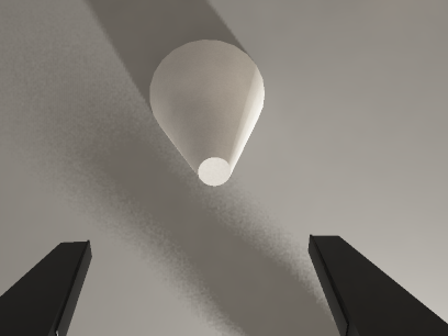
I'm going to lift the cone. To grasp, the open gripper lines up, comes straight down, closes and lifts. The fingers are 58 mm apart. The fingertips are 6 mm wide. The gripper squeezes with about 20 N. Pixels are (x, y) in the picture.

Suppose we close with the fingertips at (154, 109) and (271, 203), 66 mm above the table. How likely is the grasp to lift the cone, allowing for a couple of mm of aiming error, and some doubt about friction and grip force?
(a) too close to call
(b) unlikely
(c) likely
c
